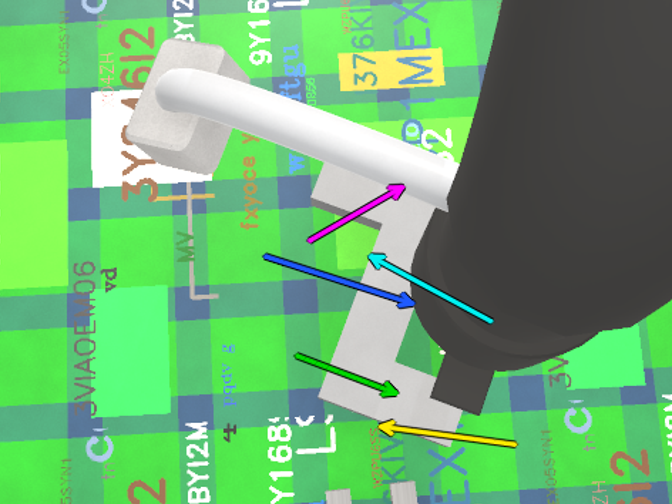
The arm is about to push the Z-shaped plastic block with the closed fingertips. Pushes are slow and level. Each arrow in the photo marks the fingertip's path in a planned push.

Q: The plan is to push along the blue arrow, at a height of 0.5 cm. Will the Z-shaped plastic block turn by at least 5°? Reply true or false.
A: false
